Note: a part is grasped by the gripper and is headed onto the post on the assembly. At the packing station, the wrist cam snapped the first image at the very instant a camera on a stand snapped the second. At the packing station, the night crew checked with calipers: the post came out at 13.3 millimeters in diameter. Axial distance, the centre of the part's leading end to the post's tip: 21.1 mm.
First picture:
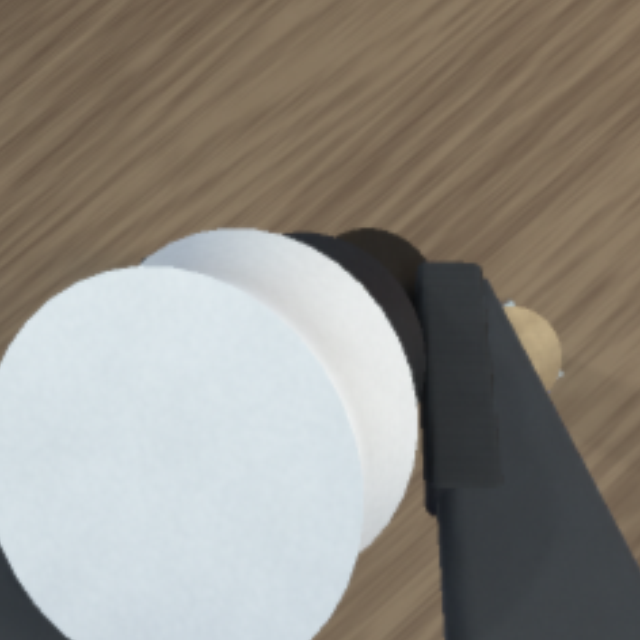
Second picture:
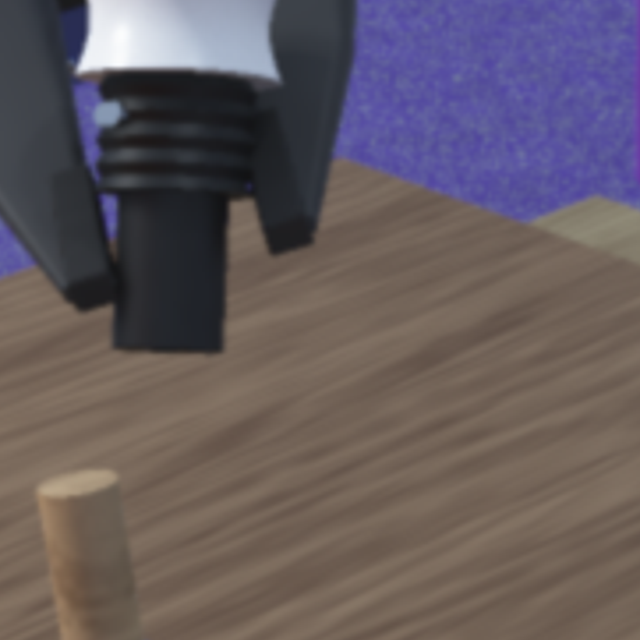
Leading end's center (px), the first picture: (371, 297)
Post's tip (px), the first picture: (513, 355)
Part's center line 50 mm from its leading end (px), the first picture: (212, 433)
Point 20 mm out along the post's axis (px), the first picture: (517, 353)
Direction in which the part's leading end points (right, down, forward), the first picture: [0.30, -0.01, 0.95]
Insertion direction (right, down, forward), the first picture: [0.13, 0.28, 0.95]
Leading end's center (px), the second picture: (167, 351)
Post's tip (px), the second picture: (77, 482)
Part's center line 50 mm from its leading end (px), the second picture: (179, 34)
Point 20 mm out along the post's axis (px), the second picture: (57, 364)
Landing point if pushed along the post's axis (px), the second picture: (187, 478)
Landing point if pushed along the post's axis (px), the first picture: (385, 306)

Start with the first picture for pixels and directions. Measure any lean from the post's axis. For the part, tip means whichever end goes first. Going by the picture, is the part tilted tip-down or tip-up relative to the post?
tip-up

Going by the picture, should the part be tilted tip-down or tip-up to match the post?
tip-down

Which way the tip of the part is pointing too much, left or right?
It points too much to the right.

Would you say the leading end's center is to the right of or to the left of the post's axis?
Left

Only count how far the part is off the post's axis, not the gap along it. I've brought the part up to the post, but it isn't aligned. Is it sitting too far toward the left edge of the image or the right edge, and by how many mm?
The left edge, 17.9 mm

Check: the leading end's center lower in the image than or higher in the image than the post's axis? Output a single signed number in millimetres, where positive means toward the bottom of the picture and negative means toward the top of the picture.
-6.7

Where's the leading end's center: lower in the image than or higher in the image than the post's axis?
Higher

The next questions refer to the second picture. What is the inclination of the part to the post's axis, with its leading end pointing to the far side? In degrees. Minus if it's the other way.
-16

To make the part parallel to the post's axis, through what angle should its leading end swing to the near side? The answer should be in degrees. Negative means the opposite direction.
-16
